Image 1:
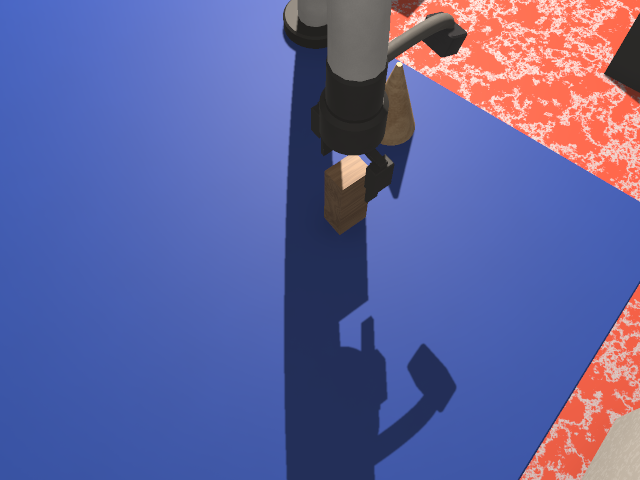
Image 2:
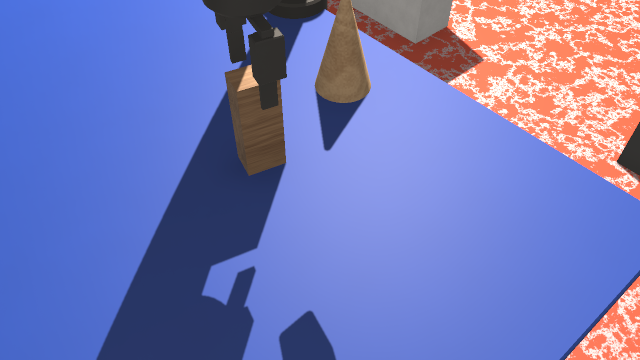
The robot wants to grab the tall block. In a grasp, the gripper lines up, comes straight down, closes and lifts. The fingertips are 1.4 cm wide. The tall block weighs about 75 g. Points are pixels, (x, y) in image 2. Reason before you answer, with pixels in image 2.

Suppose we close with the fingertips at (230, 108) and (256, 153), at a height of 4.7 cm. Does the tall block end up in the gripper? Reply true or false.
Way in: clear.
The fingers overlap it by 5.7 cm from their tips.
Width at the pads: 2.9 cm
Once gripped, the pads press on it head-on.
Weight: about 75 g
Center of mass: (257, 120), 1.7 cm horizontally from the middle of where it's gripped
The pads can hold that.
Answer: true
